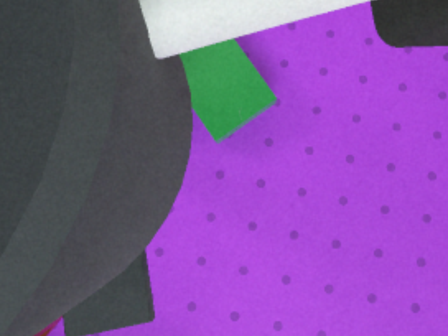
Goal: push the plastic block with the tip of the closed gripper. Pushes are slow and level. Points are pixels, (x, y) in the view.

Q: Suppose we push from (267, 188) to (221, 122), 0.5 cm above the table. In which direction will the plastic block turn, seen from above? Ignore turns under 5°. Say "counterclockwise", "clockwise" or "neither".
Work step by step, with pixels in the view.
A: In the view, it goes mostly up.
The center of mass is at (216, 78).
The push's line passes left of the center of mass.
Pushing up, left of the center of mass, turns it clockwise.
Answer: clockwise
